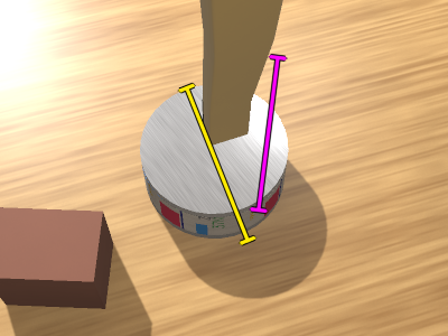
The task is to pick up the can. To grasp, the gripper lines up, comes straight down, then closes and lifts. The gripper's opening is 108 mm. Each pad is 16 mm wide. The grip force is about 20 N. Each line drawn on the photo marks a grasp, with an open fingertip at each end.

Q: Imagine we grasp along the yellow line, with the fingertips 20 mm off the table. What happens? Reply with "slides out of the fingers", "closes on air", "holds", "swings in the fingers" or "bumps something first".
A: holds
